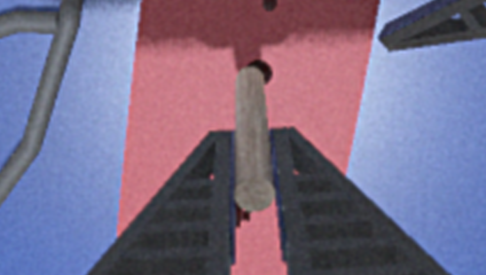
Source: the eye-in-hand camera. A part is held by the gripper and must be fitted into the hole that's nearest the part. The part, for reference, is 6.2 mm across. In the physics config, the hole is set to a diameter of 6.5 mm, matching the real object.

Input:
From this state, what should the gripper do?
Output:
Swing the part's rear end 3° towards the camera, pivoting on its tip. Move the part 2 mm right and 1 mm away from the camera. Then guide it straight in.

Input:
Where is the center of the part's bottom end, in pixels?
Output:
(249, 80)

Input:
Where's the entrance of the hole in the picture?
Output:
(258, 73)

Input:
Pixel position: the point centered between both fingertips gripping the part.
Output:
(252, 141)

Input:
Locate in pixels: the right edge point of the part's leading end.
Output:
(264, 79)

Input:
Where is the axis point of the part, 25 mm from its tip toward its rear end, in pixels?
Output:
(251, 124)

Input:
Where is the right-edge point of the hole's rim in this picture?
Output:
(272, 72)

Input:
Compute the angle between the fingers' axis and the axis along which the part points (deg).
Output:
3

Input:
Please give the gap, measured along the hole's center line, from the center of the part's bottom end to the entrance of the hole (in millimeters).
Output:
7

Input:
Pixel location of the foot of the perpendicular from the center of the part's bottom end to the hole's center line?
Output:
(259, 82)

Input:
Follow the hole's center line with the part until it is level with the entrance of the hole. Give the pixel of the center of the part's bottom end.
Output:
(249, 71)
